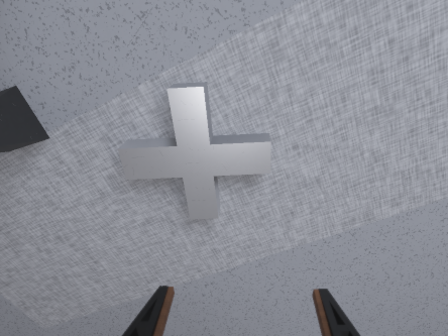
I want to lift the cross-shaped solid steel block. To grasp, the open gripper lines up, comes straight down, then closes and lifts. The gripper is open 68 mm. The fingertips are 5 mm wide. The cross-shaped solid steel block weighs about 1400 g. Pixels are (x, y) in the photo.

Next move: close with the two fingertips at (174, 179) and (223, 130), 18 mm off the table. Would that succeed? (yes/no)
yes
